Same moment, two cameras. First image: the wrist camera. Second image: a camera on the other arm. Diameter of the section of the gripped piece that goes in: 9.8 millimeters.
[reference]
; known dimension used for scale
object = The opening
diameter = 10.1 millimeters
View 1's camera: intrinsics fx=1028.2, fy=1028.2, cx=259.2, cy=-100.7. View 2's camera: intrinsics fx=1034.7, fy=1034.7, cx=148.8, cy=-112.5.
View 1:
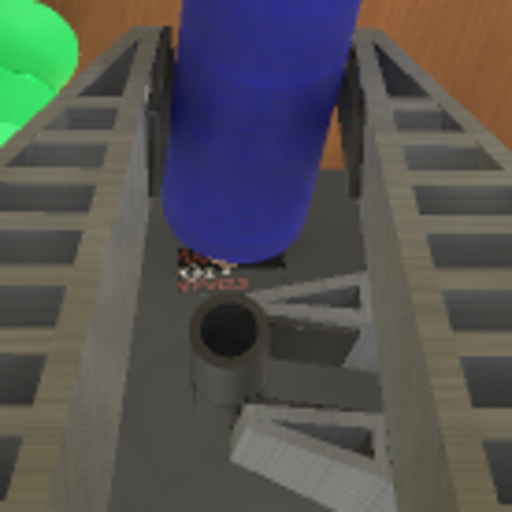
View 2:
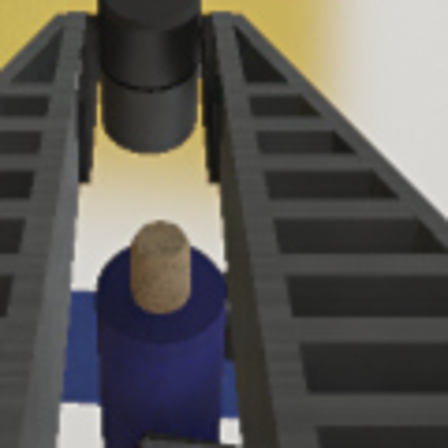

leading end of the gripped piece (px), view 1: (227, 242)
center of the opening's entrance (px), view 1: (229, 329)
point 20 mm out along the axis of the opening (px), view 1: (228, 261)
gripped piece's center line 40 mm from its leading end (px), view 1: (259, 64)
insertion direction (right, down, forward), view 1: [-0.01, 0.80, 0.60]
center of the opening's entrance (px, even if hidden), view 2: (149, 117)
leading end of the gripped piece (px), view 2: (160, 239)
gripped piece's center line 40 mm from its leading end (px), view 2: (161, 402)
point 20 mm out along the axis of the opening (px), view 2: (149, 207)
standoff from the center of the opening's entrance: 28.0 mm
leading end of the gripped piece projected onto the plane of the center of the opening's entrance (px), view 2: (161, 117)
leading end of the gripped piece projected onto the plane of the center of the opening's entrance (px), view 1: (228, 339)
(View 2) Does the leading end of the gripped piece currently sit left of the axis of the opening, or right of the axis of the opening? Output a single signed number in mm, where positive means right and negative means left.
1.9
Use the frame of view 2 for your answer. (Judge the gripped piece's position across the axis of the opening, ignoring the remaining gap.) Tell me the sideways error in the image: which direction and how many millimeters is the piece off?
Right, 1.9 mm
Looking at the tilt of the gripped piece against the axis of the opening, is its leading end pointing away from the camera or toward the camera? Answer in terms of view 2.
away
